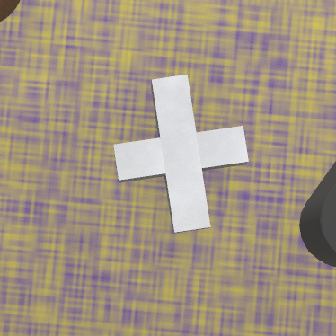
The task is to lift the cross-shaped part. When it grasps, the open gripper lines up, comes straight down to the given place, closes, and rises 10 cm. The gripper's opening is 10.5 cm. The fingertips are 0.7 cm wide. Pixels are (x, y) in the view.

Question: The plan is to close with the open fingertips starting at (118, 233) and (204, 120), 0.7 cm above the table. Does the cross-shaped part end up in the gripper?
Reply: Yes
